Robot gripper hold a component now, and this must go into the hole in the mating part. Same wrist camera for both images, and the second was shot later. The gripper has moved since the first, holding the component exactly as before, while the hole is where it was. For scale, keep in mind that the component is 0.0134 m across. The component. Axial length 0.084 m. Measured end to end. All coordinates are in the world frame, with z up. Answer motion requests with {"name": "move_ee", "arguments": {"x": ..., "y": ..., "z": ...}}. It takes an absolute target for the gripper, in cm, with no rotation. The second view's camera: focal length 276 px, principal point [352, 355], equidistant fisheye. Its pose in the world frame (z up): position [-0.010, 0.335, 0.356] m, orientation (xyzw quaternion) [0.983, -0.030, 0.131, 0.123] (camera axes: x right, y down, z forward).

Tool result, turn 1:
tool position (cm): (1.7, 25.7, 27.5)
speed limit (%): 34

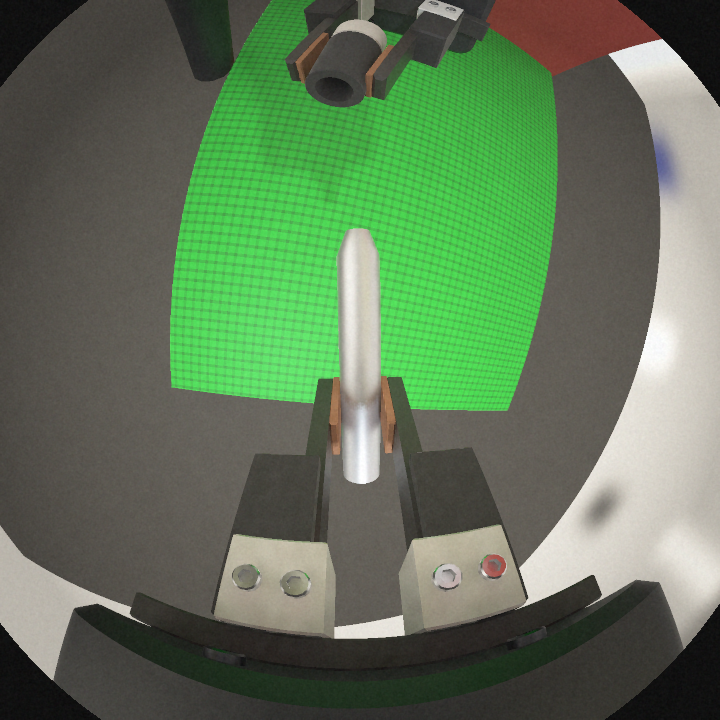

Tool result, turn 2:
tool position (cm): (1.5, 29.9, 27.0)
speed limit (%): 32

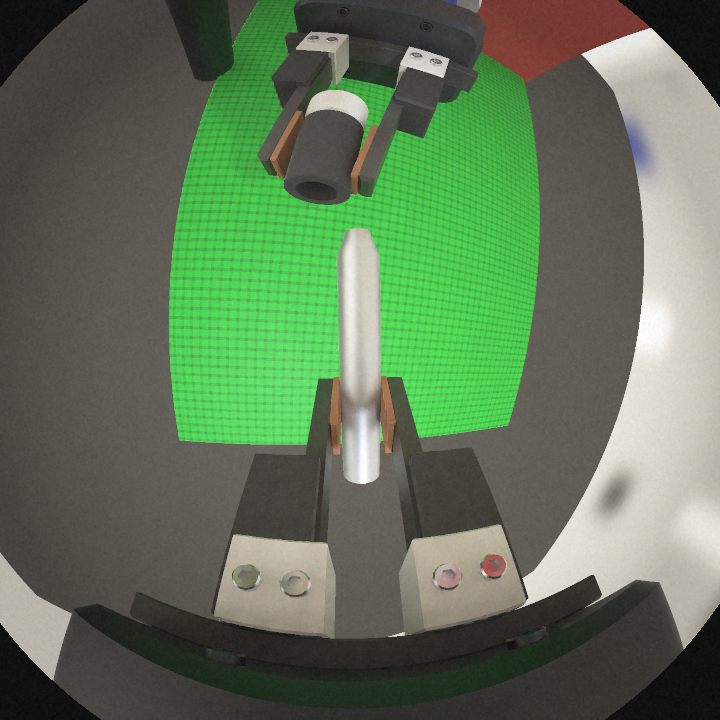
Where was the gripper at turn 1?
(1.7, 25.7, 27.5)
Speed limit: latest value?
32%
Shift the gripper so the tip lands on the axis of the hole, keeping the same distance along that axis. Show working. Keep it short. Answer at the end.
Now at (1.5, 29.9, 27.0)
Move by (-1.5, 0.3, -0.4)
x: 1.5 - 1.5 = 0.0
y: 29.9 + 0.3 = 30.2
z: 27.0 - 0.4 = 26.6
So: {"name": "move_ee", "arguments": {"x": 0.0, "y": 30.2, "z": 26.6}}
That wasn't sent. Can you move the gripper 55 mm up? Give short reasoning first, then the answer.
Now at (1.5, 29.9, 27.0)
Move by (0.0, 0.0, 5.5)
x: 1.5 + 0.0 = 1.5
y: 29.9 + 0.0 = 29.9
z: 27.0 + 5.5 = 32.5
So: {"name": "move_ee", "arguments": {"x": 1.5, "y": 29.9, "z": 32.5}}
